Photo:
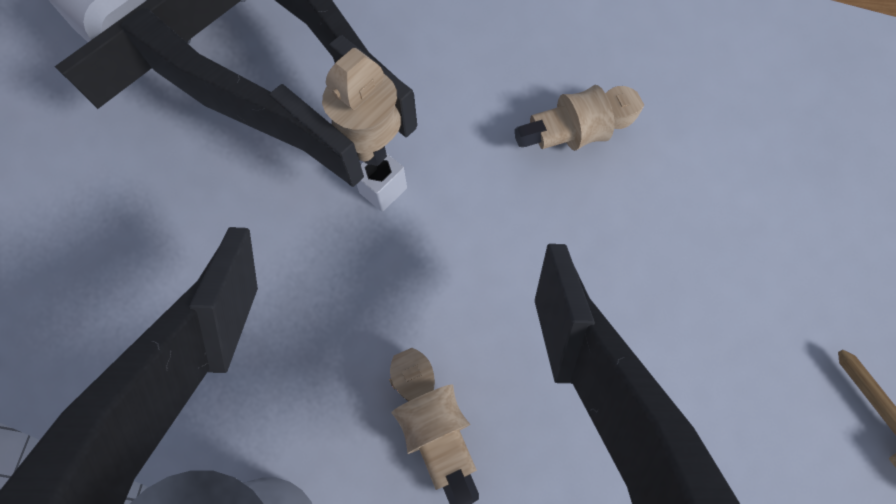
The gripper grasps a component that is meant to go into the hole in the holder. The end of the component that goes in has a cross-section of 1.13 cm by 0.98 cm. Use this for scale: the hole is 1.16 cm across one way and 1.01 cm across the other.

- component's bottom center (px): (374, 156)
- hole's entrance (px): (378, 169)
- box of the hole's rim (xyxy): [365, 159, 390, 180]
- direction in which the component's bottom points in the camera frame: [0.01, 0.35, 0.94]
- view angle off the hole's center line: 30°
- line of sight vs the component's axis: 31°
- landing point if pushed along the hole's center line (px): (377, 167)

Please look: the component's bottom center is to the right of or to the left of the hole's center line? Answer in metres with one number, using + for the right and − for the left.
0.0000

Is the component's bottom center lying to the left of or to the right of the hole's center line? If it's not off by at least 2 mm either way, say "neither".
neither

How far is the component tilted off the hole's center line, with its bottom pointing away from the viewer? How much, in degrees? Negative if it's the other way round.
0

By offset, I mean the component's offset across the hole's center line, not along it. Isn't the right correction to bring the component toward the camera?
Yes

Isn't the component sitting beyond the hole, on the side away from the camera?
Yes

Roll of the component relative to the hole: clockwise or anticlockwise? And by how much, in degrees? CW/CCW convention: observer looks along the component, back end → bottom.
0°
